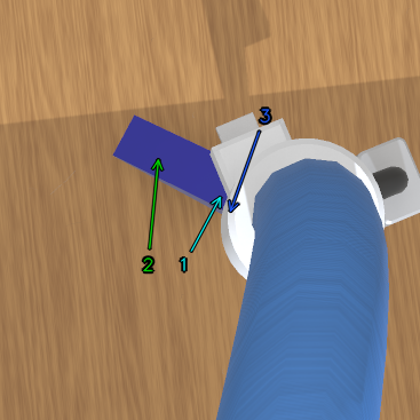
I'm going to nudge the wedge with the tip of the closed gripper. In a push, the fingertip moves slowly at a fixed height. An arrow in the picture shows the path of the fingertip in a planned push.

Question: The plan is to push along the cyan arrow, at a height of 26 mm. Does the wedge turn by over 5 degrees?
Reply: Yes
